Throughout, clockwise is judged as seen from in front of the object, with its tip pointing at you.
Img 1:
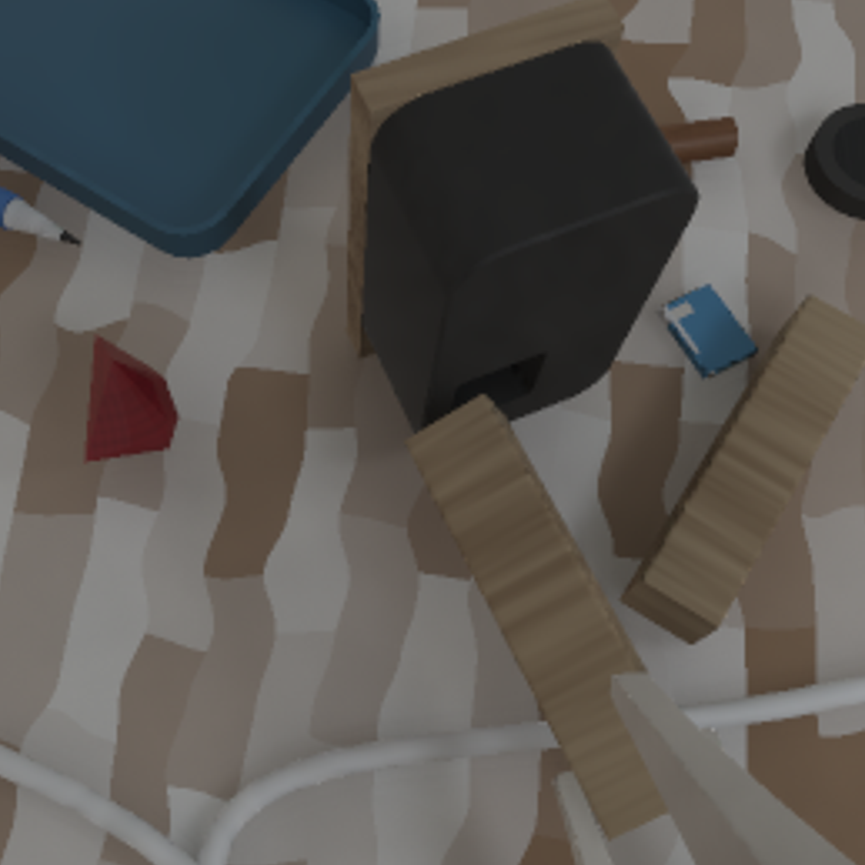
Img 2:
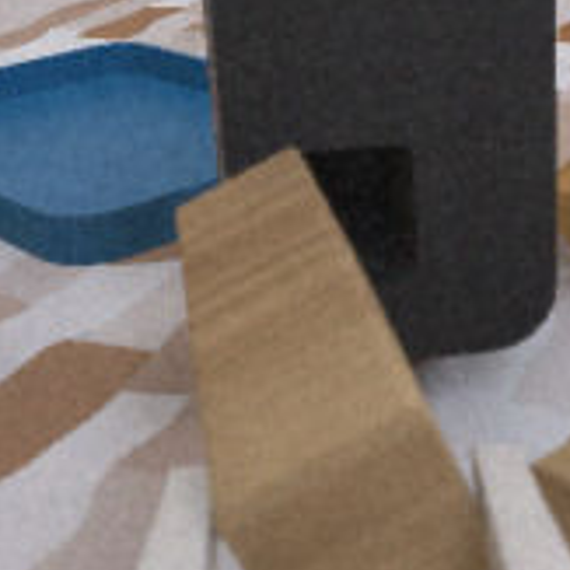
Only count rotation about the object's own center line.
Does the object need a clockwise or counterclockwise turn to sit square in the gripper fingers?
Counterclockwise
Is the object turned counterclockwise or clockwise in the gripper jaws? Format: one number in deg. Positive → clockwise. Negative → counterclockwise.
24
